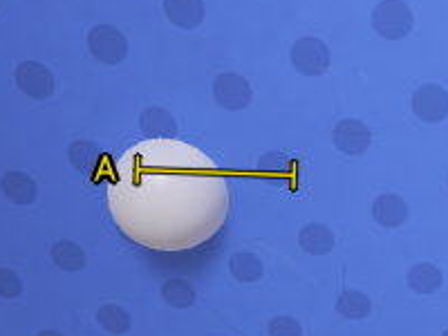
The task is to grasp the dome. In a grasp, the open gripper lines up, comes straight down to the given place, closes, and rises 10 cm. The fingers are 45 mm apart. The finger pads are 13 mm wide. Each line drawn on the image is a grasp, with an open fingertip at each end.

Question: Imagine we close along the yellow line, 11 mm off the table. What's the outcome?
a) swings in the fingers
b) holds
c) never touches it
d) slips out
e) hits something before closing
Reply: e
